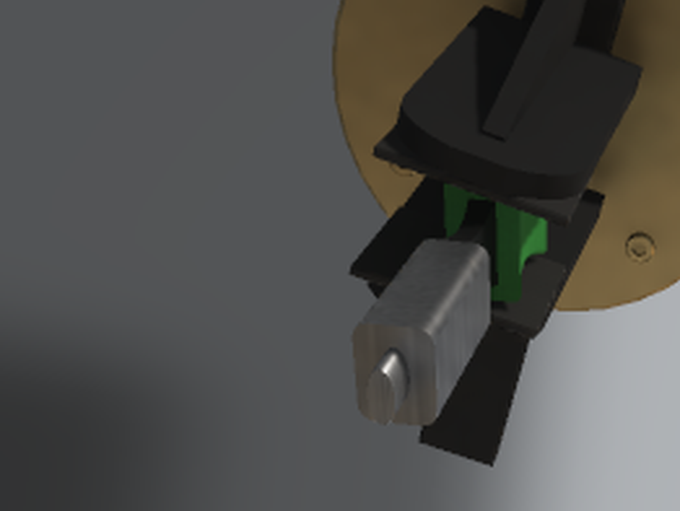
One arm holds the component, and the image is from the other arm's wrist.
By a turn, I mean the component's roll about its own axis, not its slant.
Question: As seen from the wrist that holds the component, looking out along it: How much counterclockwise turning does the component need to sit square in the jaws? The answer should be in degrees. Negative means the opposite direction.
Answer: 15
